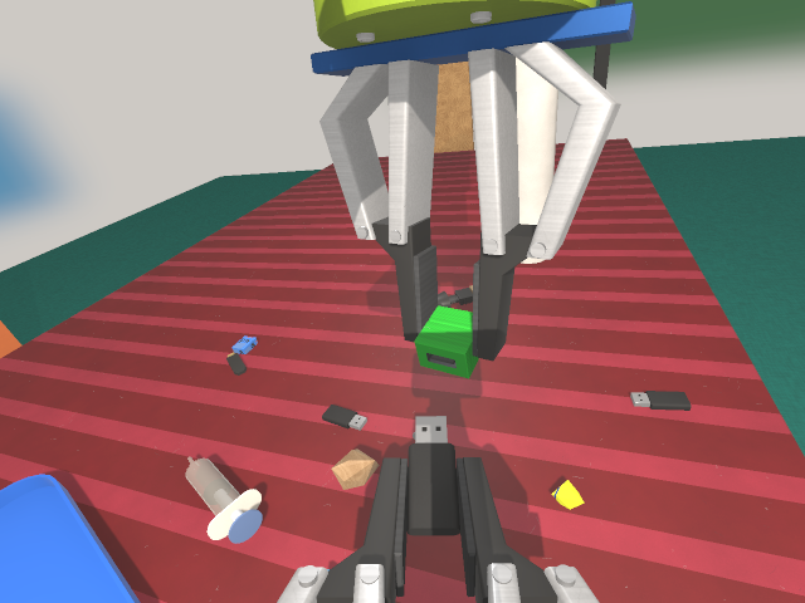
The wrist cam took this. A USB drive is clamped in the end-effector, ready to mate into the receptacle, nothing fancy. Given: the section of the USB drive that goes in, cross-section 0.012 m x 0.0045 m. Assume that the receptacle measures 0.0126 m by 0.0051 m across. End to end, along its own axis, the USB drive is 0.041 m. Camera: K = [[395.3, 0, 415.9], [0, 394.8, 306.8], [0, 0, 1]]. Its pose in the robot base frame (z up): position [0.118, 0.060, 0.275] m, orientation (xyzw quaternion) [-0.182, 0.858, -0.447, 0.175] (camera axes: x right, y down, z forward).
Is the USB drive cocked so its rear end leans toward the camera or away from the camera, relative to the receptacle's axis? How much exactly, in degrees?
8° toward

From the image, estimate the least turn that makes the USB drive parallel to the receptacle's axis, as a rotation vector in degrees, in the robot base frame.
[4, -3, -26]

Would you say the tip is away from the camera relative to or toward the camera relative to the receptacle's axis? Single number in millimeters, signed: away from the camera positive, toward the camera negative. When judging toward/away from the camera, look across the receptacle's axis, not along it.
+16

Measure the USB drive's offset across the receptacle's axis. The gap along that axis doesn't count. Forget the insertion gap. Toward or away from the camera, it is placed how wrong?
Too far away from the camera

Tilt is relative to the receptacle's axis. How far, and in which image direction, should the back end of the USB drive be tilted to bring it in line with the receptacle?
25° to the left

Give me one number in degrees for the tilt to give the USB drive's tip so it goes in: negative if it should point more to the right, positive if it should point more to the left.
-25°

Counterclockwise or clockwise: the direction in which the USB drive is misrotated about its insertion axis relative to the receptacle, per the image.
clockwise

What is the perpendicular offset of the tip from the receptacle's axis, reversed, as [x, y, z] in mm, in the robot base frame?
[-0.5, 2.0, 17.9]
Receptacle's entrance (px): (441, 360)
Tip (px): (430, 418)
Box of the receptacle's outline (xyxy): [425, 352, 456, 368]
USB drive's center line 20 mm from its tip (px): (432, 468)
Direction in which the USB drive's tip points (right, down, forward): [0.01, -0.68, 0.73]
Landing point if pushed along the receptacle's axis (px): (446, 389)
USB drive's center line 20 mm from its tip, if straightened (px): (407, 463)
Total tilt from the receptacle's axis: 27°
